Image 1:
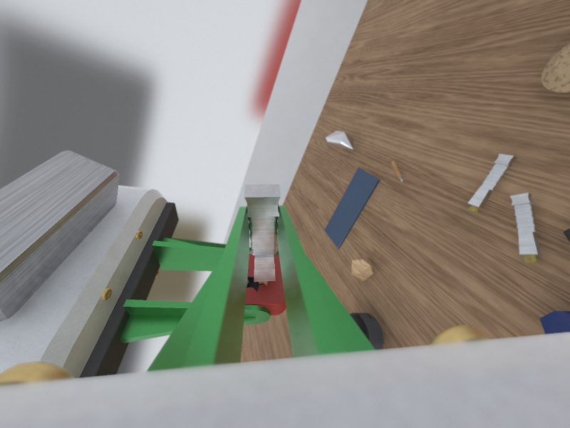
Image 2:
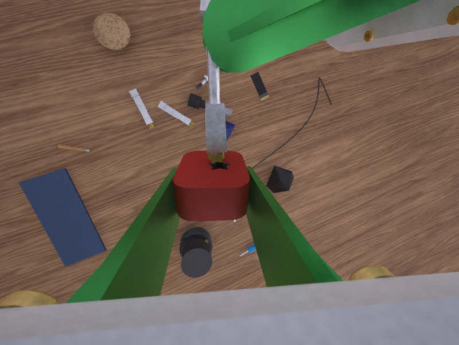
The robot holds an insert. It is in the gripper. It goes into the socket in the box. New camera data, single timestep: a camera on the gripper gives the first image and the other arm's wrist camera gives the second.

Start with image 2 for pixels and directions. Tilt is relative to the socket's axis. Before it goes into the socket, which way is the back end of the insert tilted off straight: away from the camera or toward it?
The back end is tilted 2° toward the camera.
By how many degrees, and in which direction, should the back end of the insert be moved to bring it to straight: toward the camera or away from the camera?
2°, away from the camera
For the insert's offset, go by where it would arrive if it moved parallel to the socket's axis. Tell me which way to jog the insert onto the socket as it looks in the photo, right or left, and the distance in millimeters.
Right, 1 millimeter
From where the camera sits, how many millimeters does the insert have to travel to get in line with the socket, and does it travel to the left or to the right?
1 mm, to the right
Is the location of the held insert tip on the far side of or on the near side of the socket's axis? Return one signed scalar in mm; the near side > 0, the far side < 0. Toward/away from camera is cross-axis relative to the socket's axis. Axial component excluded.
-6
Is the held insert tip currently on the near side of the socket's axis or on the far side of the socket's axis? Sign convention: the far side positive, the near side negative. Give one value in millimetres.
6
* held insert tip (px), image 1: x=264, y=279
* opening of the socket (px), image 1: x=254, y=281
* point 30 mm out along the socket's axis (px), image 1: x=254, y=251
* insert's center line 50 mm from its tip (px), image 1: x=263, y=217
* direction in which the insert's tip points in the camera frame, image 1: [-0.05, 0.72, 0.69]
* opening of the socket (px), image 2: x=219, y=165
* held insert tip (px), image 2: x=216, y=159
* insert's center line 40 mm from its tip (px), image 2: x=213, y=65
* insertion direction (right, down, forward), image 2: [-0.02, 0.89, 0.45]
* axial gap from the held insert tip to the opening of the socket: 0 mm
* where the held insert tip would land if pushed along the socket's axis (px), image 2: x=216, y=160
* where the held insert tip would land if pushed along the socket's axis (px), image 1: x=264, y=279
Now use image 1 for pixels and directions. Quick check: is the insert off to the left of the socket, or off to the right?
It's off to the right.
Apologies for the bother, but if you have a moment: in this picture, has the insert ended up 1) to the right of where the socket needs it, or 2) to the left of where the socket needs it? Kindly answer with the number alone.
1
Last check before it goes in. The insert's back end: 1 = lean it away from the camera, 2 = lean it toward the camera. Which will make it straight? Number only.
2
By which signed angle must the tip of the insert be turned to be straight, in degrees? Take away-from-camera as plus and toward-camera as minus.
+2°
